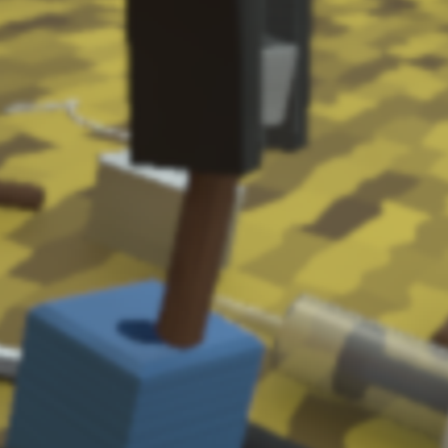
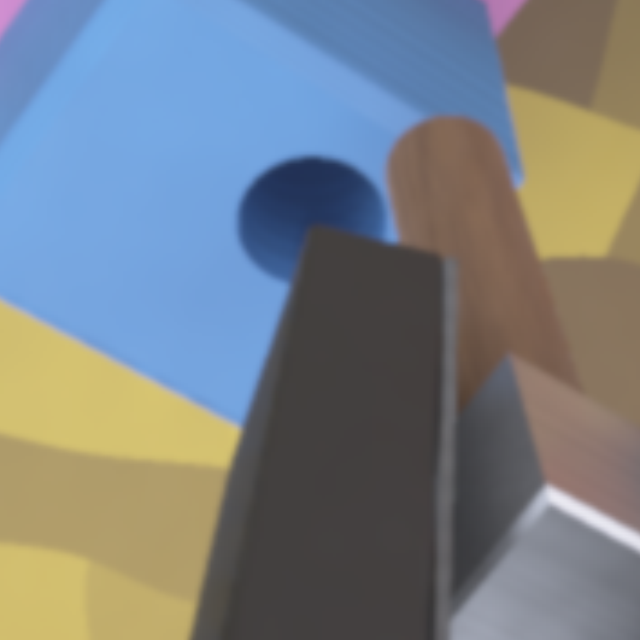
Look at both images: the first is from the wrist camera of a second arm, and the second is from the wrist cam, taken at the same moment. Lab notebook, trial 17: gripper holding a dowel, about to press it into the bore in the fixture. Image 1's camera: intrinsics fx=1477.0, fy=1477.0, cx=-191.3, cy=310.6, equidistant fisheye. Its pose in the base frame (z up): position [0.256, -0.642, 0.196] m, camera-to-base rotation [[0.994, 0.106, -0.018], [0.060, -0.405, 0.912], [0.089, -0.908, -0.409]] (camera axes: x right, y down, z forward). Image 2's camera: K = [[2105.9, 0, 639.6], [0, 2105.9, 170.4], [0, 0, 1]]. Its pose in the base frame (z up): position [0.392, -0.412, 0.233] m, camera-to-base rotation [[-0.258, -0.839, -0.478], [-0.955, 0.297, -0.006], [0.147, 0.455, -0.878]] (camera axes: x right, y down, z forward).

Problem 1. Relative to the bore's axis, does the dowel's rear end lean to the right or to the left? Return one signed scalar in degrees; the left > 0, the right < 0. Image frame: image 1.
-1
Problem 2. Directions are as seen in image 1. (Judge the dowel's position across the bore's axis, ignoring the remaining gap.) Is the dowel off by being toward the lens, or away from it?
Toward the lens, 10.6 mm.
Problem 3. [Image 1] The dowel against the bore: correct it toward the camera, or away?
away
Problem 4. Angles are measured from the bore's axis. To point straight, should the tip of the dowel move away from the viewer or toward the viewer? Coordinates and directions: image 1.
toward
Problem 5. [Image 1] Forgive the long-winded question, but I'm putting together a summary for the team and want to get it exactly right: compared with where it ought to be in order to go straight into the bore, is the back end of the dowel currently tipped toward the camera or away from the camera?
Toward
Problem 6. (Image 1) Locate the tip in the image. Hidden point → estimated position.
[177, 341]
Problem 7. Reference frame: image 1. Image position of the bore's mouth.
[145, 331]
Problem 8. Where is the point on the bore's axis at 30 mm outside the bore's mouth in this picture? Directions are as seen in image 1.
[173, 184]
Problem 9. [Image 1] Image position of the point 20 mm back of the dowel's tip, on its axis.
[199, 243]
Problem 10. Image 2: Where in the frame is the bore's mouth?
[312, 222]
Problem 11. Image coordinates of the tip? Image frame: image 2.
[443, 161]
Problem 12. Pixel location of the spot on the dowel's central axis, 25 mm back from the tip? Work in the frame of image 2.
[487, 323]
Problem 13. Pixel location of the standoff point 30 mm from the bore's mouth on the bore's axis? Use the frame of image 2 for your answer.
[316, 435]
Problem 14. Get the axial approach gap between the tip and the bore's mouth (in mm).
3.8 mm
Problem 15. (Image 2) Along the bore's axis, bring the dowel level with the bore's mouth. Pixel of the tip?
[440, 139]
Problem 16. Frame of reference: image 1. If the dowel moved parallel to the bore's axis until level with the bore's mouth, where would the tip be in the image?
[173, 360]
